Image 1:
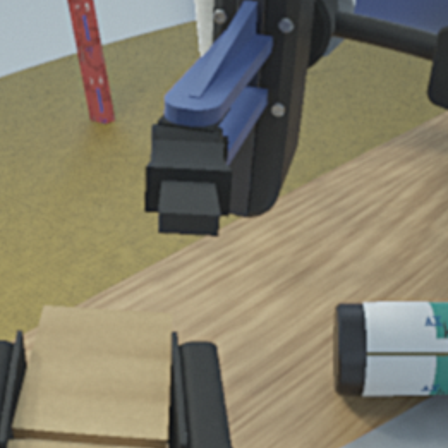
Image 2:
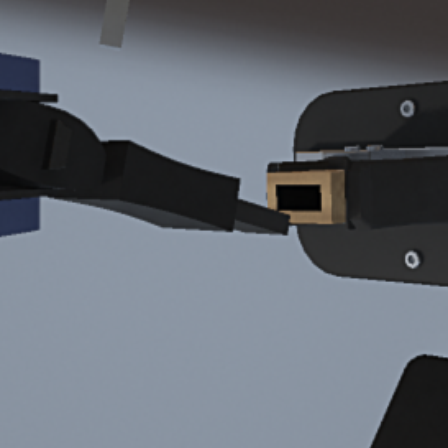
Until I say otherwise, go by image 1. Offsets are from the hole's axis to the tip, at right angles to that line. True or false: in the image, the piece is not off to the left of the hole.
True

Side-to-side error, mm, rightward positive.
11.3 mm

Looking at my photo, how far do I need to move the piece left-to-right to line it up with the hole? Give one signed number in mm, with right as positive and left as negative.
-11.3 mm

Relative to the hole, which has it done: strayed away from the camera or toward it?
toward

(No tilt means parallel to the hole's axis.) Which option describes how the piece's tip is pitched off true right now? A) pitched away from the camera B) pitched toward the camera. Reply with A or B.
B

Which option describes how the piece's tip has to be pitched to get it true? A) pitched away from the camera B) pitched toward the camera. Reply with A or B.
A
